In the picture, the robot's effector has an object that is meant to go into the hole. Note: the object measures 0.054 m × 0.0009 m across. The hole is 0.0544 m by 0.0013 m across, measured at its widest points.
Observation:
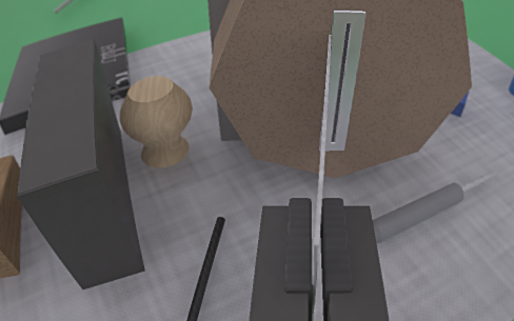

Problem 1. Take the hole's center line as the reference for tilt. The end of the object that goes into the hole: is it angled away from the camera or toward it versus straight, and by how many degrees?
Away from the camera, 4°
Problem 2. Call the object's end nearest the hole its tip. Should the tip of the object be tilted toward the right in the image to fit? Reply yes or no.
no
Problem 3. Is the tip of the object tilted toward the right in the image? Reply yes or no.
yes
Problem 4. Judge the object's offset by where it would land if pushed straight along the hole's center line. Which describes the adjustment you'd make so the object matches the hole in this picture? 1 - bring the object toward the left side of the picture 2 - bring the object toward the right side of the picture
2
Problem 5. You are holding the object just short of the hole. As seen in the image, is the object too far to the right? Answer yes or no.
No
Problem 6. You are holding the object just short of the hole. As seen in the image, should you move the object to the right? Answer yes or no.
Yes
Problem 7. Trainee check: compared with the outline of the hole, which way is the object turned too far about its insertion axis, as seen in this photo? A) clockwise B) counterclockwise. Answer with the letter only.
B
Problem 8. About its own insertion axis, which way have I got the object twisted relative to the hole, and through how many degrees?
Counterclockwise, through 3 degrees.
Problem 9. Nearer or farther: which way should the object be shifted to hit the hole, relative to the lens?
Nearer
